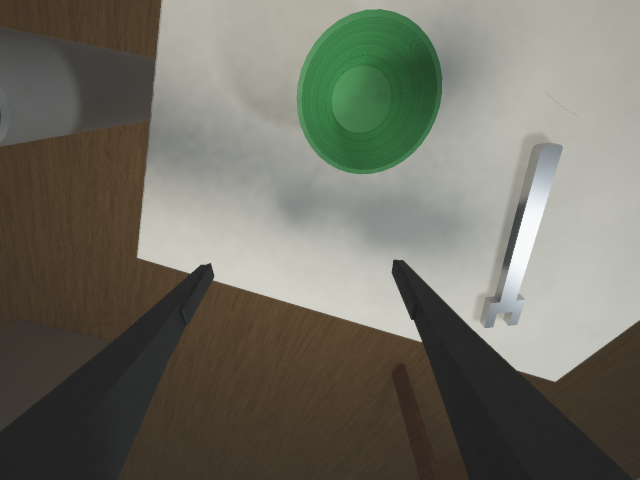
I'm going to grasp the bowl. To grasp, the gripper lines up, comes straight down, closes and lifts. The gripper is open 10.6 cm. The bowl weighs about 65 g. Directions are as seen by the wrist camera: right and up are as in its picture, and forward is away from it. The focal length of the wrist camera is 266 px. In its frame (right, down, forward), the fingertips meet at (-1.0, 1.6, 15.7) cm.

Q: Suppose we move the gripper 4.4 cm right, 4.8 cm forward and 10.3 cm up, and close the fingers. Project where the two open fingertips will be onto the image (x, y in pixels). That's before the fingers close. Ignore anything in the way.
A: (294, 129) and (432, 126)

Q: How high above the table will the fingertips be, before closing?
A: 2.4 cm

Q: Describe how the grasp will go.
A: It's held firmly, and lifts cleanly.

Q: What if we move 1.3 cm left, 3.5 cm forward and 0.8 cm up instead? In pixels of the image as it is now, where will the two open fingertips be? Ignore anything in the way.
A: (213, 252) and (360, 249)

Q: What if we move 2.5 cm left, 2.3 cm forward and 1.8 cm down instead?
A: (190, 293) and (346, 289)

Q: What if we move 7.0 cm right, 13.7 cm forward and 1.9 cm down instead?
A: (325, 273) and (421, 271)

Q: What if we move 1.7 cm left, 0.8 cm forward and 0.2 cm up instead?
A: (191, 264) and (361, 261)
